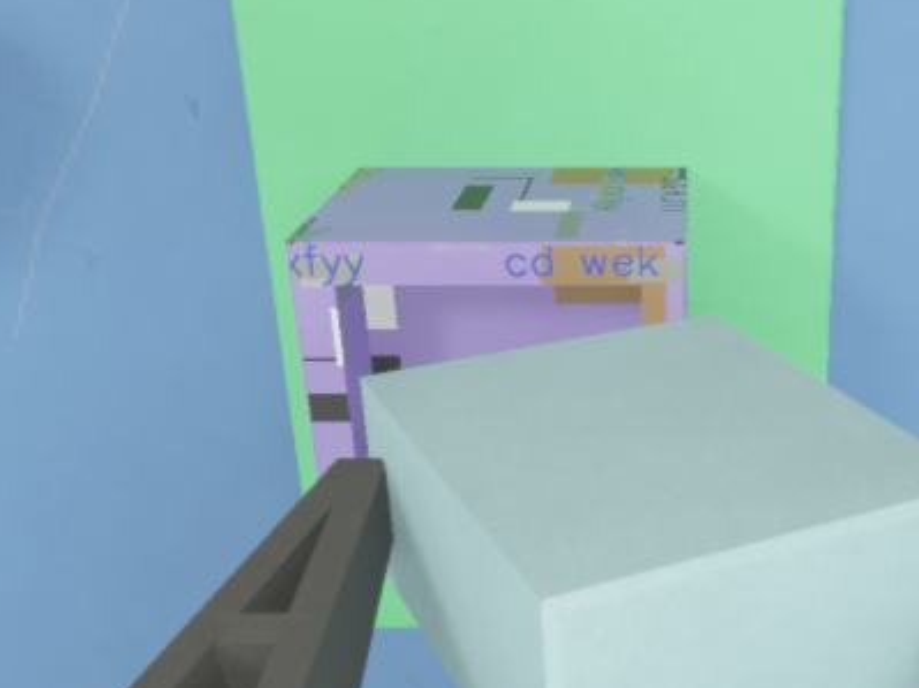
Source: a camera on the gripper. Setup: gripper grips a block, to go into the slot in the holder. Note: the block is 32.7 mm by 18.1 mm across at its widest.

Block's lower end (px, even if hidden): [548, 435]
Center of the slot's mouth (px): [493, 373]
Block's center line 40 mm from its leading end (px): [782, 658]
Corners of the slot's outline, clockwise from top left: [333, 285], [641, 285], [644, 457], [354, 457]
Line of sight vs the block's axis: 32°
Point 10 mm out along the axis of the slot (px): [482, 404]
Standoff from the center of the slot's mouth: 50 mm
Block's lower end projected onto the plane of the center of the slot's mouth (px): [589, 268]

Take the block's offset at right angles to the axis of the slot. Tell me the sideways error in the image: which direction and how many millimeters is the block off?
Right, 7 mm

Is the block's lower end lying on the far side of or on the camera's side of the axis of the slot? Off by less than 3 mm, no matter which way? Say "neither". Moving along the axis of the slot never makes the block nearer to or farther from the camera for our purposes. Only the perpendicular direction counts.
Camera's side

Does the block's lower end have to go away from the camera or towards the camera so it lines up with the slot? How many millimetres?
Away, 18 mm

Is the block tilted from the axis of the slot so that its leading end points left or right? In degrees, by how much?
Left, 27°

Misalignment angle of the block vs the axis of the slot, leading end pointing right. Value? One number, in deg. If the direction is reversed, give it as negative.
-27
